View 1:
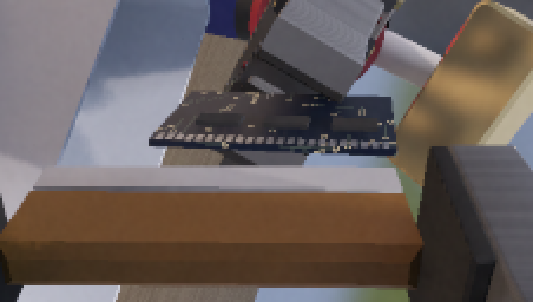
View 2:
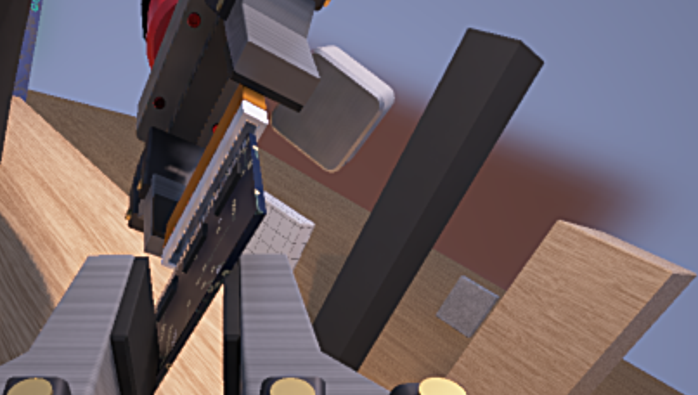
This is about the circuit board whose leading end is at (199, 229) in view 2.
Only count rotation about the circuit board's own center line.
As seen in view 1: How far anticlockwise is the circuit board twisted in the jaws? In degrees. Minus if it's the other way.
29
